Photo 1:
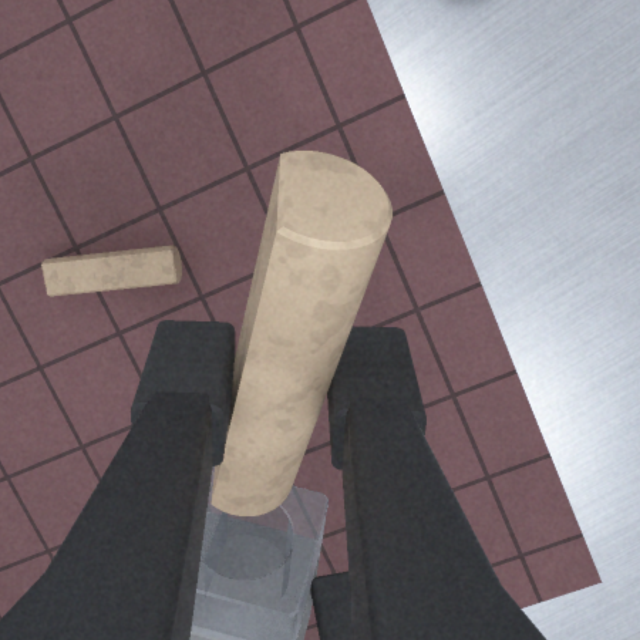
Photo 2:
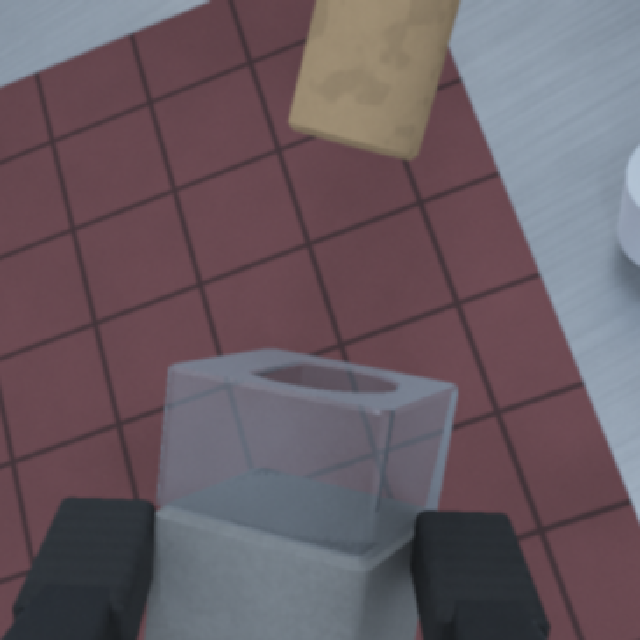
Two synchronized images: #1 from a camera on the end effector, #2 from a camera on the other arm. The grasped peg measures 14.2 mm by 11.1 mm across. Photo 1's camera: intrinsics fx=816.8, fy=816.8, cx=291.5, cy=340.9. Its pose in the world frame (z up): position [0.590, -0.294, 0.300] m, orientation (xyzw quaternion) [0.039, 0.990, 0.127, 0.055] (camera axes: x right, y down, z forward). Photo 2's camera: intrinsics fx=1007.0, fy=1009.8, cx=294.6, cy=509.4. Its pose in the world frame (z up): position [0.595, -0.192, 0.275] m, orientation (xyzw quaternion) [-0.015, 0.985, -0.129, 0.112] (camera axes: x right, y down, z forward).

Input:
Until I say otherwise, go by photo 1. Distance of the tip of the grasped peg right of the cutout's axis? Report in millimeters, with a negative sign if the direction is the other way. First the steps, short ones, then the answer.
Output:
Tip at (243, 472), cutout at (244, 534)
Gap along the axis ≈ 22.2 mm
Pushed straight in, it lands at (240, 555)
Its miss has a component of 3.3 px left
Scale that way ≈ 6.23 px/mm
Offset = 3.3 / 6.23 = 0.5 mm
So: -0.5
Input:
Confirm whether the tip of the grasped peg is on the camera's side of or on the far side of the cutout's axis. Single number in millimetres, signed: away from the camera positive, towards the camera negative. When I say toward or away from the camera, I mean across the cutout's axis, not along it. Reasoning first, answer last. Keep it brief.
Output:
Photo 1: tip at (243, 472), cutout at (244, 534)
Photo 2: tip at (341, 141), cutout at (321, 375)
Let g be the gap along the axis, d the offset away from photo 1's camera, and s the offset to the right in photo 1
s ≈ -0.5 mm
In photo 1 it looks 8.3 mm out along the axis: 0.53 g + 0.85 d = 8.3
In photo 2 it looks 21.3 mm out along the axis: 0.99 g + 0.16 d - 0.02 s = 21.3
Solving: g = 22.2 mm, d = -4.1 mm
So: -4.1
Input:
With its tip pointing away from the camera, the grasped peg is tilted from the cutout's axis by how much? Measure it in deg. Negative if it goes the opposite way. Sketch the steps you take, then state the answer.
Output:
Tip at (243, 472)
50 mm back along its center line: (321, 195)
If it were straight, that would be at (251, 165)
The difference has a component of 21.2 px towards the camera
At about 5.93 px/mm, that's 21.2 / 5.93 = 3.6 mm
Its back end leans asin(3.6 / 50) = 4° that way, so its tip points away from the camera
So: +4
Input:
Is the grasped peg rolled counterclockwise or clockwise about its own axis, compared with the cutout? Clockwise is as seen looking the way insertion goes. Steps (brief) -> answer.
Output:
Across its tip, its midline runs from (207, 468) to (278, 477)
Matched to the cutout, that would run from (209, 461) to (277, 484)
So it's rolled about 14° counterclockwise
So: Counterclockwise
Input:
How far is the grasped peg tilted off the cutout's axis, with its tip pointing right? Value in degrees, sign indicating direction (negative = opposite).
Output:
-8
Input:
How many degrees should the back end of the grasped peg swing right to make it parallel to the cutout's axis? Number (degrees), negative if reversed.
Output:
-8
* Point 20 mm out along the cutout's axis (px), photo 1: (247, 459)
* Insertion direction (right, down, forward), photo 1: [-0.06, 0.71, 0.70]
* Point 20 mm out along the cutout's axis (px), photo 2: (349, 169)
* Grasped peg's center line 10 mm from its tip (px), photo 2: (371, 23)
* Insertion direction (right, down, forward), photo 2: [-0.13, 0.95, 0.29]
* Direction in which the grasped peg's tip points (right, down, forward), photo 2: [-0.24, 0.90, 0.37]
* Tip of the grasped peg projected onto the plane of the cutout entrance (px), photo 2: (310, 380)
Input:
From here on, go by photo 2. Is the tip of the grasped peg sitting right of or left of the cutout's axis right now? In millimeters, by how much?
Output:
1.0 mm left
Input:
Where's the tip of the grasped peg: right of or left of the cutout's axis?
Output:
Left
